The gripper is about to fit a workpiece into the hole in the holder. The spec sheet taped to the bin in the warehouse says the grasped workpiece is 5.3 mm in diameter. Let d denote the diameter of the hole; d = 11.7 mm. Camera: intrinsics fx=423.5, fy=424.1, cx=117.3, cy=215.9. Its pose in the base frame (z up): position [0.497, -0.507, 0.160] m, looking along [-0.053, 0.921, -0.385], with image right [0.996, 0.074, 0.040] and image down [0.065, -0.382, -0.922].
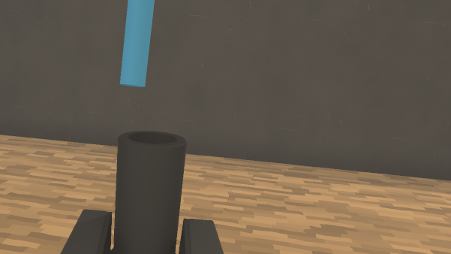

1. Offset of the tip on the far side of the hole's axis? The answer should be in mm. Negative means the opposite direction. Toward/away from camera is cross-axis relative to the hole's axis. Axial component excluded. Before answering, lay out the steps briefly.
Tip at (132,85), hole at (152,137)
Gap along the axis ≈ 12.4 mm
Pushed straight in, it lands at (129,143)
Its miss has a component of 7.1 px toward the camera
Scale that way ≈ 1.0 px/mm
Offset = 7.1 / 1.0 = 7.1 mm
Answer: -7.1

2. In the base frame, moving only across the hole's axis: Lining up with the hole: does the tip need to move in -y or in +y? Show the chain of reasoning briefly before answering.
Move right ≈ 5.2 mm, along [1.00, 0.01, 0.00]
Move away from the camera ≈ 7.1 mm, along [-0.01, 1.00, 0.01]
y: 5.2 × 0.01 + 7.1 × 1.0 = 7.2 mm
Answer: +y

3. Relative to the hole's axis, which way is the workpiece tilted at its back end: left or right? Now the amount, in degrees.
3 degrees right

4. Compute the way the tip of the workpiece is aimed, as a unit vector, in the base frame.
[-0.05, -0.16, -0.99]

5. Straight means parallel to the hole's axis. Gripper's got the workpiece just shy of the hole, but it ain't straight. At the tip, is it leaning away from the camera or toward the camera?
Toward

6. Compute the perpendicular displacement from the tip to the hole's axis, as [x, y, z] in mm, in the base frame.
[5.1, 7.1, 0.1]

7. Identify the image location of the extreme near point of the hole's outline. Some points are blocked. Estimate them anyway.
(152,143)

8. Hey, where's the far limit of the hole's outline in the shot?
(152,132)

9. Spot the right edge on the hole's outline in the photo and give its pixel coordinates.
(177,139)

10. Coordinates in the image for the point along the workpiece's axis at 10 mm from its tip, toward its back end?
(137,34)

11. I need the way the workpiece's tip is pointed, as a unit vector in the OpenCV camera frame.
[-0.10, 0.97, 0.24]

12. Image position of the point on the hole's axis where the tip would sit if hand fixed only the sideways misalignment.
(156,83)

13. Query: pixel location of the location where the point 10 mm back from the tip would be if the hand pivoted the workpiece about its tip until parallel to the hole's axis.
(135,33)

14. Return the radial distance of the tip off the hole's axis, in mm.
8.8
